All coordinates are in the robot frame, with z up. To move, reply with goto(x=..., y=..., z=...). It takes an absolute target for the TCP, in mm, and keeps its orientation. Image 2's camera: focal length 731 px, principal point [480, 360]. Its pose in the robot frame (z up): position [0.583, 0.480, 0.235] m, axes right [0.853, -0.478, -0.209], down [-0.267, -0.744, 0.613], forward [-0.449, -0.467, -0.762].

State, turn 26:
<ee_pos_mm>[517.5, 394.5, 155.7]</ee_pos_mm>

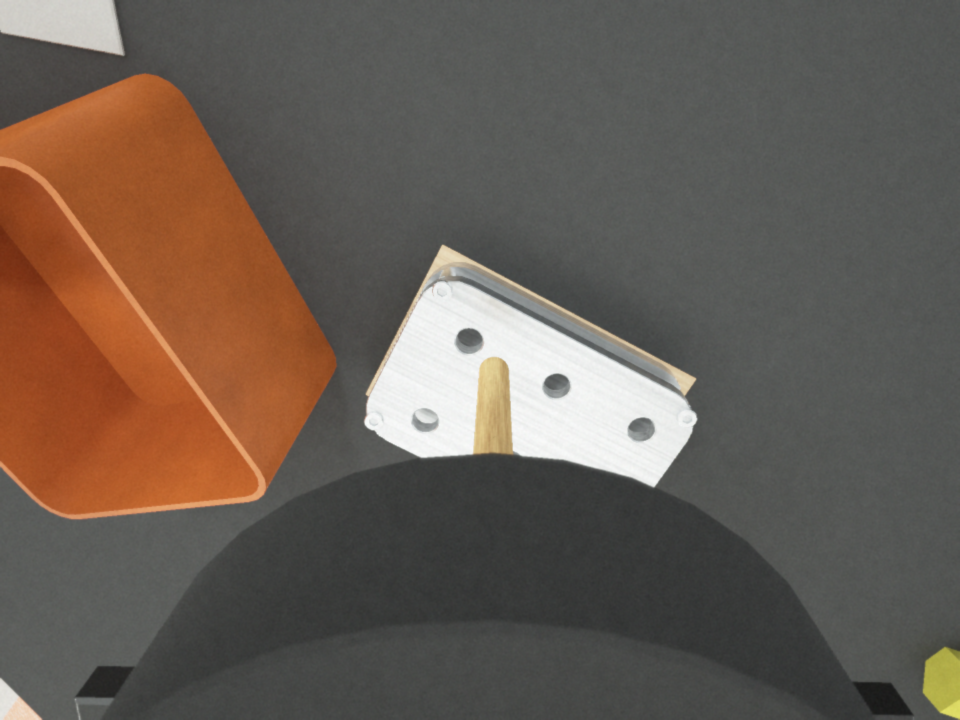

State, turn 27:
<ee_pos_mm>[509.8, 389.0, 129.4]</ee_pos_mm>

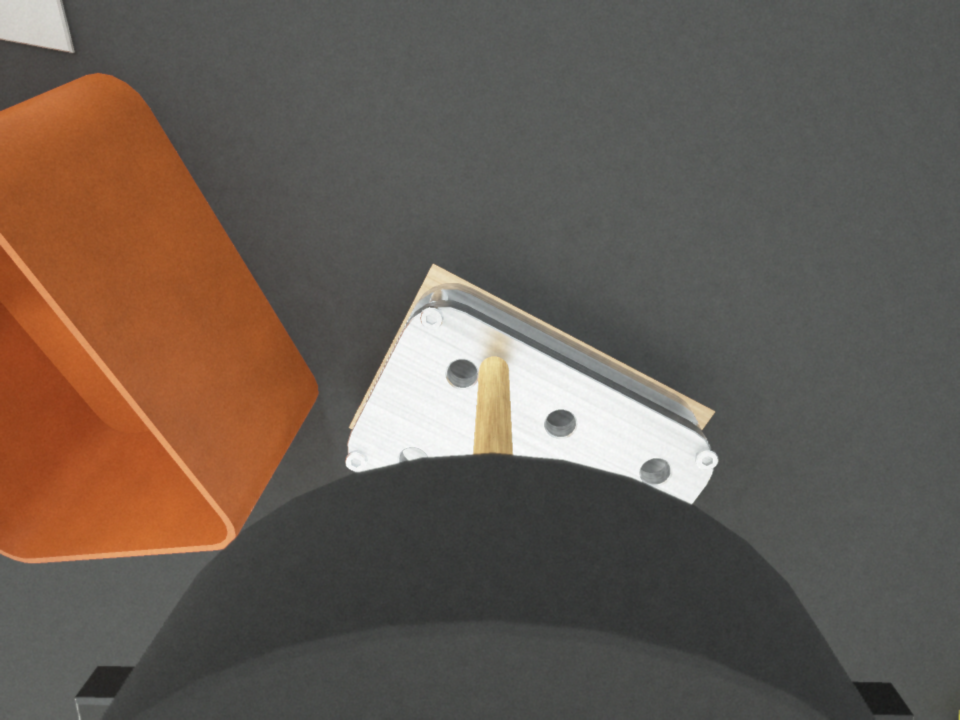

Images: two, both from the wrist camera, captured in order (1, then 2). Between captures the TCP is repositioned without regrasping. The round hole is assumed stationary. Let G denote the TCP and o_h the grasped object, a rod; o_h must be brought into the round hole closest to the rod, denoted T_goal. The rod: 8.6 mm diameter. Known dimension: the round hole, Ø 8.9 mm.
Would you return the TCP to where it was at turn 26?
goto(x=517.5, y=394.5, z=155.7)
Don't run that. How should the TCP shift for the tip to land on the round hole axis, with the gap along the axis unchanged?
goto(x=501.2, y=391.8, z=131.3)
